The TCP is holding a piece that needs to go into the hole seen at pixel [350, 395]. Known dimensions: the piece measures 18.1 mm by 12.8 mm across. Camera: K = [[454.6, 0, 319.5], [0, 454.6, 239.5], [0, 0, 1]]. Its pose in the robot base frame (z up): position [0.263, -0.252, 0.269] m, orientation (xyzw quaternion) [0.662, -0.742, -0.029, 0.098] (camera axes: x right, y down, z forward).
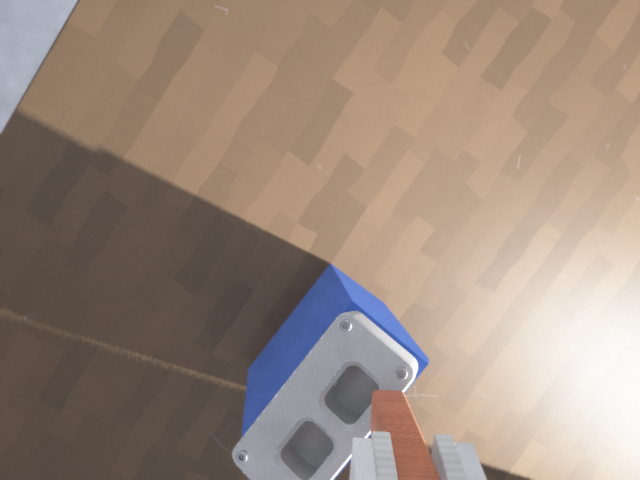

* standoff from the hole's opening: 7 mm
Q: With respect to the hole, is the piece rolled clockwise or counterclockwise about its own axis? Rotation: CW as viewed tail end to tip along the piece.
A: counterclockwise
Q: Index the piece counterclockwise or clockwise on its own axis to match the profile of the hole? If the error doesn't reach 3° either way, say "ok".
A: clockwise
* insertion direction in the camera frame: [0.26, 0.11, 0.96]
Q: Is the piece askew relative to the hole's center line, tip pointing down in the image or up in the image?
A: up
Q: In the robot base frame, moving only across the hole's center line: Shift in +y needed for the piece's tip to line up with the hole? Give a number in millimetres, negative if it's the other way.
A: 15
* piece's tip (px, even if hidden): [387, 412]
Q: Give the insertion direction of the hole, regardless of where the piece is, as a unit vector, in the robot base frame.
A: [-0.31, -0.33, -0.89]
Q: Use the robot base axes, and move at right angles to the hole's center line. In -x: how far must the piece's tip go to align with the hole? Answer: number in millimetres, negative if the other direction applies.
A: -4
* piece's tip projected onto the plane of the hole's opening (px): [389, 407]
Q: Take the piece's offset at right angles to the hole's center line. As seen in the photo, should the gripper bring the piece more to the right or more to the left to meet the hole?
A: It should bring it more to the left.
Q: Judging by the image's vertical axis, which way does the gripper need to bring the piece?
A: Up
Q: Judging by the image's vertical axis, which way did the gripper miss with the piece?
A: Down
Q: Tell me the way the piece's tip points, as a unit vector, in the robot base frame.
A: [-0.11, -0.10, -0.99]
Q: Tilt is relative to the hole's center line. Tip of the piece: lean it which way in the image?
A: Right
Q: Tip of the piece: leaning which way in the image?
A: Left
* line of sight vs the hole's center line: 16.6°
